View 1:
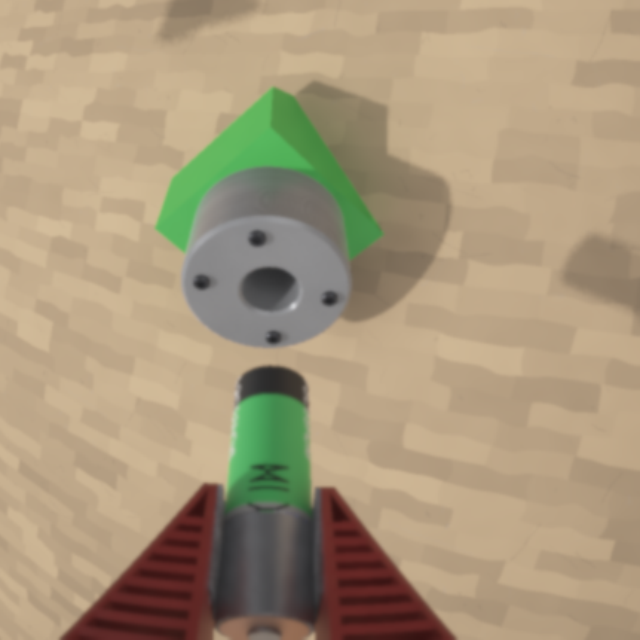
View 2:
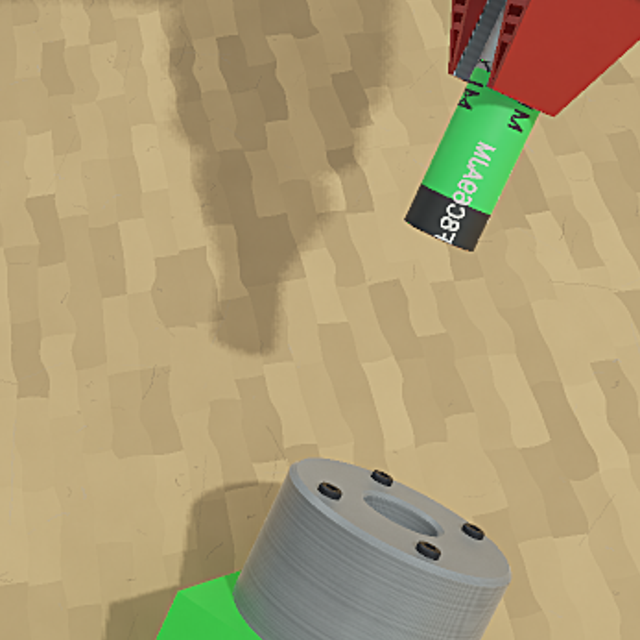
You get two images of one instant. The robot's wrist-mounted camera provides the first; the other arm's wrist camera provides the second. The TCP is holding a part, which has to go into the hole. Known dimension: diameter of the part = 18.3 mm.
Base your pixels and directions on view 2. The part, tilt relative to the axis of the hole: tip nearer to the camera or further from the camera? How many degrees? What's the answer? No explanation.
0°
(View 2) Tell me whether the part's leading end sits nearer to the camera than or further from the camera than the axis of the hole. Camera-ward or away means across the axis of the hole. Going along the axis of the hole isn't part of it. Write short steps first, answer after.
View 2: tip at [438, 236], hole at [402, 512]
View 1: tip at [272, 388], hole at [270, 291]
Let g be the gap along the axis, d the offset away from view 2's camera, and s the offset to the right in view 2
s ≈ -21.4 mm
In view 2 it looks 62.8 mm out along the axis: 0.97 g + 0.26 d + 0.01 s = 62.8
In view 1 it looks 1.5 mm across the axis (right is positive): 0.89 d - 0.46 s = 1.5
Solving: g = 67.5 mm, d = -9.4 mm
Final answer: nearer
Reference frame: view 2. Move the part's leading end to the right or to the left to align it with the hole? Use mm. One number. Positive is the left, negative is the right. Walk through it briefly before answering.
Tip at [438, 236], hole at [402, 512]
Gap along the axis ≈ 67.7 mm
Pushed straight in, it lands at [321, 483]
Its miss has a component of 86.3 px to the left
Scale that way ≈ 4.02 px/mm
Offset = 86.3 / 4.02 = 21.5 mm
Final answer: -21.5
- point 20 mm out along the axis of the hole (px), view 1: [268, 329]
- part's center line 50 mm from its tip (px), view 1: [266, 565]
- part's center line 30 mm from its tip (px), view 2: [492, 121]
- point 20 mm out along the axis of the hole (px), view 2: [436, 443]
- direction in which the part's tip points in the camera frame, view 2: [-0.40, 0.90, 0.18]
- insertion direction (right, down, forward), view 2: [-0.40, 0.90, 0.18]
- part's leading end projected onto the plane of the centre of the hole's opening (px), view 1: [277, 238]
